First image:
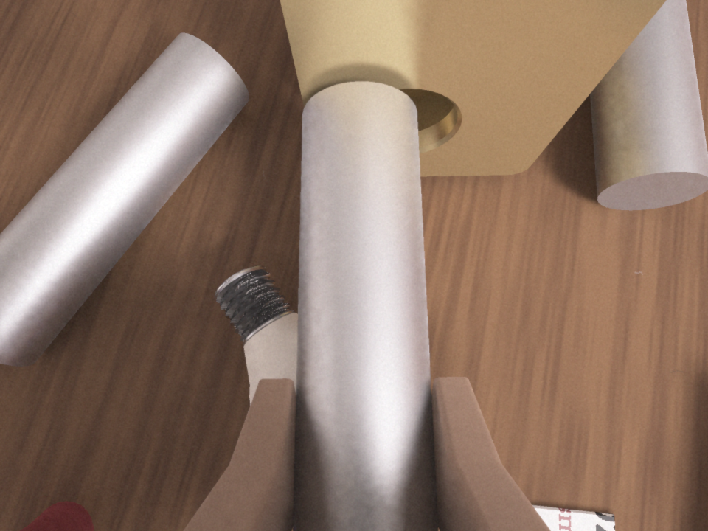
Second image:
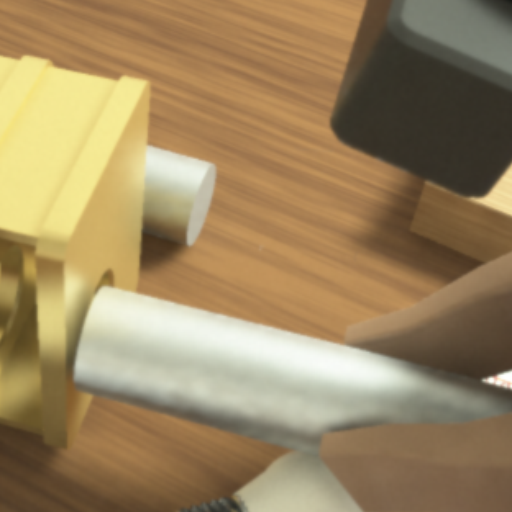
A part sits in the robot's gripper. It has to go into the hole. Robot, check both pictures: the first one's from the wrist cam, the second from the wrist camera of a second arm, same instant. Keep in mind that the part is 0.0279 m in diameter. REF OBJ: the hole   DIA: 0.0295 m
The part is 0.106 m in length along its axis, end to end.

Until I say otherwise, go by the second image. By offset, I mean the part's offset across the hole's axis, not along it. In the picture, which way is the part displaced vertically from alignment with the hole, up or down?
Down

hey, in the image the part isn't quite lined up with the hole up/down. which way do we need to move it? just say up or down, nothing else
up

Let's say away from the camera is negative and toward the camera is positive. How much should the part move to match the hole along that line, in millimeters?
-12.7 mm
